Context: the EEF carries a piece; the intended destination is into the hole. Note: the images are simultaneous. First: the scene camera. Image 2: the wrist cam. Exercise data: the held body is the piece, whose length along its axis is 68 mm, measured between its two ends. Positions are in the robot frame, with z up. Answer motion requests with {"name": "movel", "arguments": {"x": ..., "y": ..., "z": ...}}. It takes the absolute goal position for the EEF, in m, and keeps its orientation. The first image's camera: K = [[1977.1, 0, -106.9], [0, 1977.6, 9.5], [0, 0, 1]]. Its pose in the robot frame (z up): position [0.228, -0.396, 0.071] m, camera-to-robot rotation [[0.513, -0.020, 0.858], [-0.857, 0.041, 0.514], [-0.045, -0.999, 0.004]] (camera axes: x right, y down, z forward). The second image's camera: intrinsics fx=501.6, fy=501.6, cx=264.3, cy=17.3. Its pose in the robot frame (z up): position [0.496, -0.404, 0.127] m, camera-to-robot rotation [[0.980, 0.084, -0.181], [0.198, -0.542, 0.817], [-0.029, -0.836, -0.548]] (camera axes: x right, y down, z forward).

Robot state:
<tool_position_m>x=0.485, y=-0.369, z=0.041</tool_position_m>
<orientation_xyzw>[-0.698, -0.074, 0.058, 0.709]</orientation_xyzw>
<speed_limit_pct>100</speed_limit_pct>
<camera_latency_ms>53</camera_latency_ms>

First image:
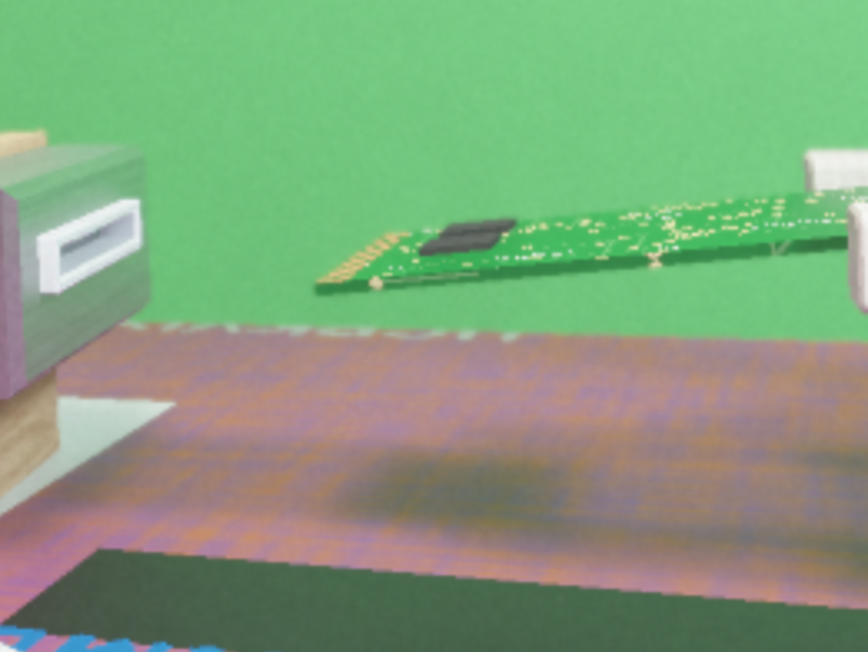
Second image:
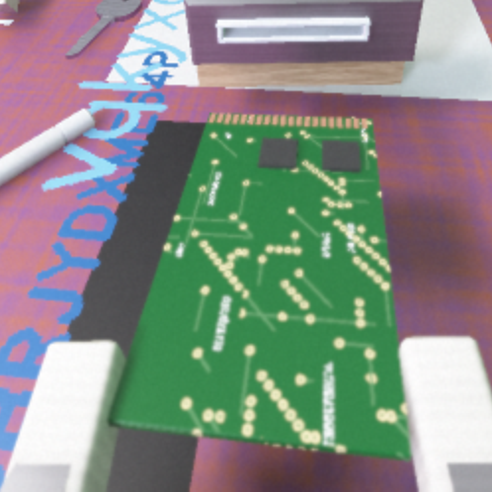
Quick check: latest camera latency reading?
53 ms
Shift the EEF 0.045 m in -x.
{"name": "movel", "arguments": {"x": 0.440, "y": -0.369, "z": 0.041}}
